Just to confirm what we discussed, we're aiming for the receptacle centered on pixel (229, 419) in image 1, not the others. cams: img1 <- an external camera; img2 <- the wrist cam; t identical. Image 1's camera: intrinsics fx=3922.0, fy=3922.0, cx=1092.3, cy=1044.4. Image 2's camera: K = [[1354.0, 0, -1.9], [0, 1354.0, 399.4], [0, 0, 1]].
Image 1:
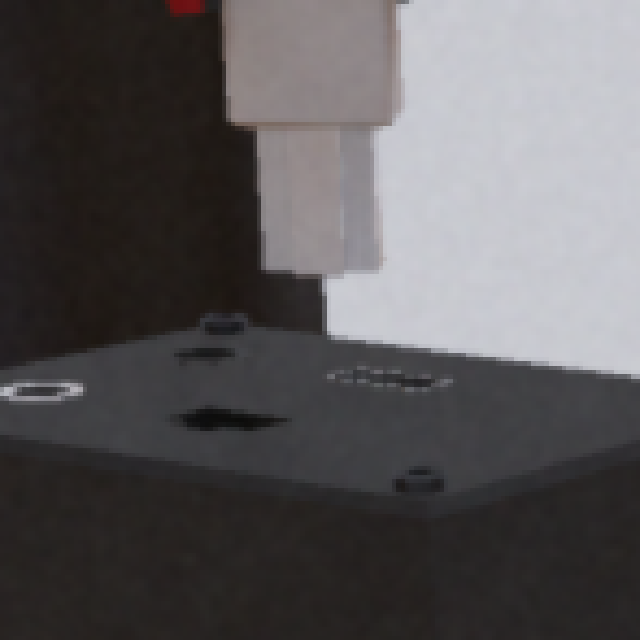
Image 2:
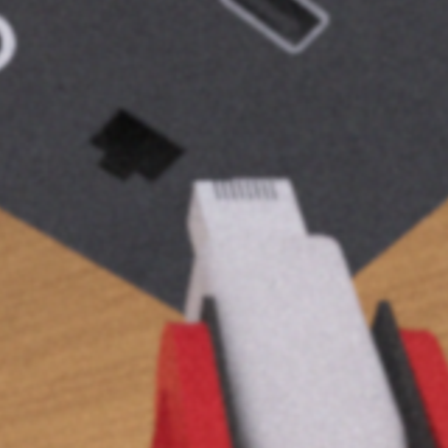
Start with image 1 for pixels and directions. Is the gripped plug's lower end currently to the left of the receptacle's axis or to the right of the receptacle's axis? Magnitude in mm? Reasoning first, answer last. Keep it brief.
Tip at (325, 267), receptacle at (229, 419)
Gap along the axis ≈ 15.2 mm
Pushed straight in, it lands at (333, 413)
Its miss has a component of 104.9 px right
Scale that way ≈ 9.77 px/mm
Offset = 104.9 / 9.77 = 10.7 mm
=> Right, 10.7 mm
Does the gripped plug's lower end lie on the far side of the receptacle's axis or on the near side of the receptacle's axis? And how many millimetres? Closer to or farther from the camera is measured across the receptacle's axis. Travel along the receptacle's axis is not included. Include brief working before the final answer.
Image 1: tip at (325, 267), receptacle at (229, 419)
Image 2: tip at (237, 201), receptacle at (137, 146)
Let g be the gap along the axis, d the offset away from image 1's camera, and s the offset to the right in image 1
s ≈ 10.7 mm
In image 1 it looks 15.1 mm out along the axis: 0.98 g + 0.2 d = 15.1
In image 2 it looks 9.3 mm out along the axis: 0.6 g - 0.79 d + 0.12 s = 9.3
Solving: g = 15.1 mm, d = 1.3 mm
=> Far side, 1.3 mm
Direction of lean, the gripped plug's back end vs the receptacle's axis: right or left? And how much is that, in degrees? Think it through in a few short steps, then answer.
Tip at (325, 267)
20 mm back along its center line: (314, 69)
If it were straight, that would be at (313, 69)
The difference has a component of 1.3 px right
At about 10.01 px/mm, that's 1.3 / 10.01 = 0.1 mm
Its back end leans asin(0.1 / 20) = 0° that way
=> 0°
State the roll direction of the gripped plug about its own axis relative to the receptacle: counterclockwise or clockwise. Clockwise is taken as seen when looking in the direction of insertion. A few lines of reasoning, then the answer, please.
Across its tip, its midline runs from (268, 267) to (381, 267)
Matched to the receptacle, that would run from (282, 262) to (368, 272)
So it's rolled about 36° counterclockwise
=> Counterclockwise
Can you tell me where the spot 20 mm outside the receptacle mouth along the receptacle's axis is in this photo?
(215, 224)
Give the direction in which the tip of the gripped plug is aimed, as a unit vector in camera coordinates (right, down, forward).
[-0.01, 0.94, 0.35]
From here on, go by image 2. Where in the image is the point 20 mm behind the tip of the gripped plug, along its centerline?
(268, 309)
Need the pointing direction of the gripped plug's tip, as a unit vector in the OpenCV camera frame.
[-0.06, -0.72, 0.69]
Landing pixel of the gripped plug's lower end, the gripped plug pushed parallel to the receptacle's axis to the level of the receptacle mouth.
(218, 130)
